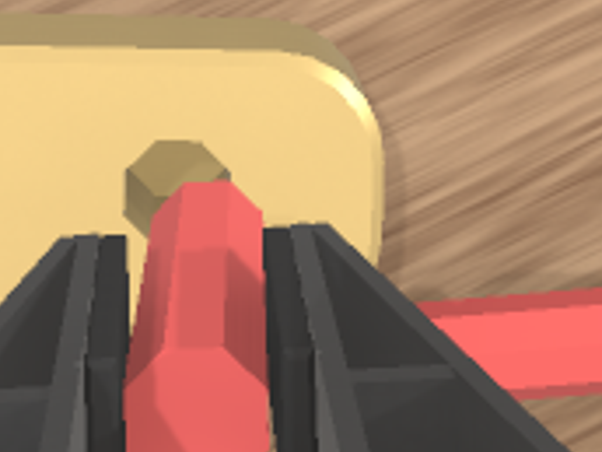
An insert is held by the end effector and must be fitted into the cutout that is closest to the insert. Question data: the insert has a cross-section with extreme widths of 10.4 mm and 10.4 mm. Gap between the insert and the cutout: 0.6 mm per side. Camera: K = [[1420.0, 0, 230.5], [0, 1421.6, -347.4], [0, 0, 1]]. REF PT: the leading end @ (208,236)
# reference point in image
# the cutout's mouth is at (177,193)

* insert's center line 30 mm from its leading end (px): (196,405)
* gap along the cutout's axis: 23 mm
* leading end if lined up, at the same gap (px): (177,286)
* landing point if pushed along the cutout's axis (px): (203,151)
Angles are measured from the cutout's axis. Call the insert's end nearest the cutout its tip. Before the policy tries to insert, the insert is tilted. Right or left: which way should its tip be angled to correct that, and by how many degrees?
Left, 3 degrees
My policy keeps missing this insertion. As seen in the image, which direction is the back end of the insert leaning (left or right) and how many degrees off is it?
Left, 3 degrees
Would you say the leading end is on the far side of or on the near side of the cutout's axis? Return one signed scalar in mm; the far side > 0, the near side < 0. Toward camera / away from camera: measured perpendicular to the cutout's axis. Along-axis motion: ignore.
-5
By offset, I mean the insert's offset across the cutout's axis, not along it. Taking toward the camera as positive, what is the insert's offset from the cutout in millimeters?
5 mm
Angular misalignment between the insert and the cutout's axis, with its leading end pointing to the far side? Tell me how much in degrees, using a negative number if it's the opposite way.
0
